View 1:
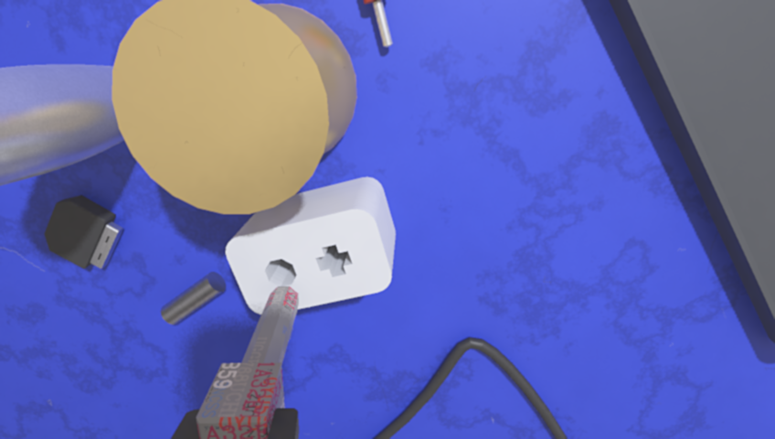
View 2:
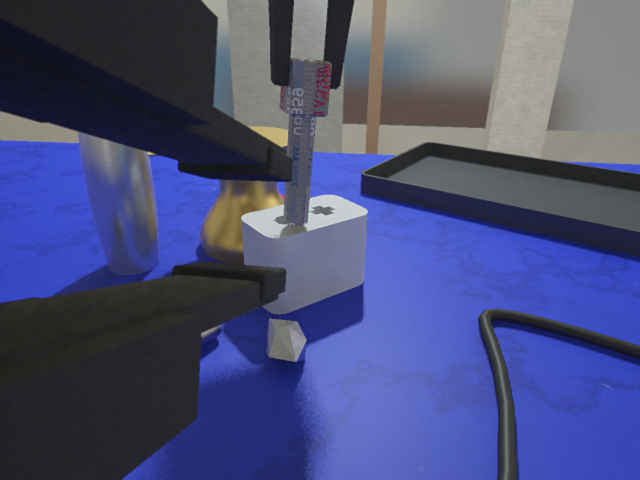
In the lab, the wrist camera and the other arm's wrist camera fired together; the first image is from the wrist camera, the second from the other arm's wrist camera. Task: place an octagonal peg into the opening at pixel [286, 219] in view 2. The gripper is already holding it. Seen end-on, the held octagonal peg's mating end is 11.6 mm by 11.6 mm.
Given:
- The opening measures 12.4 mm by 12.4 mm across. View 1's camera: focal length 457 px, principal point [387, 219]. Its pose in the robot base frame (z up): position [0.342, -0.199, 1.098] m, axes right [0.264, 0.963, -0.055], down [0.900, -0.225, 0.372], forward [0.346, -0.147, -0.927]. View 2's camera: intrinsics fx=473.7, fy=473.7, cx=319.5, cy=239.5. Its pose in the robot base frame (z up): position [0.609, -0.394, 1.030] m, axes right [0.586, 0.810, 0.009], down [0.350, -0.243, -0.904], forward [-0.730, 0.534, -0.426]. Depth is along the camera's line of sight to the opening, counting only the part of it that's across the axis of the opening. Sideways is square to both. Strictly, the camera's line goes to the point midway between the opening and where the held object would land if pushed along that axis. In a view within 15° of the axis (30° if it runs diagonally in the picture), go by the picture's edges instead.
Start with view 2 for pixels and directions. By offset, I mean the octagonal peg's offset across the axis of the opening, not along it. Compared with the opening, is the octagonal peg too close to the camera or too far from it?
Too close

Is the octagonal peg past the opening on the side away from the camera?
No

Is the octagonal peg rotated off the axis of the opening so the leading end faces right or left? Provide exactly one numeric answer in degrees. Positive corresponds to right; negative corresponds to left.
-4

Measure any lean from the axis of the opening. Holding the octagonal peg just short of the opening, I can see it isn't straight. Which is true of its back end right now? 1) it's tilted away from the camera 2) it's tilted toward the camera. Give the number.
1

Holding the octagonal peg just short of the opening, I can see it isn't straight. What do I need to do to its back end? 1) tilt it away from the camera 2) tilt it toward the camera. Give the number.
2

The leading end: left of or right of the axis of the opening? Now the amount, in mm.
4 mm right

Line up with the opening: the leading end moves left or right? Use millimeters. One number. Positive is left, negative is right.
+4
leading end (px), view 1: [284, 298]
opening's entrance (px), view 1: [280, 273]
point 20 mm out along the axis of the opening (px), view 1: [266, 298]
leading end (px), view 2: [295, 221]
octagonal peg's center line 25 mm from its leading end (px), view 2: [298, 172]
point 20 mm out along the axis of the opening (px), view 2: [285, 183]
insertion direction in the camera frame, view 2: [-0.01, 0.90, 0.43]
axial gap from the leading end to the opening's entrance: 3 mm
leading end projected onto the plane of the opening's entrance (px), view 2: [295, 226]
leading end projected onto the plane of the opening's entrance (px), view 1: [286, 294]
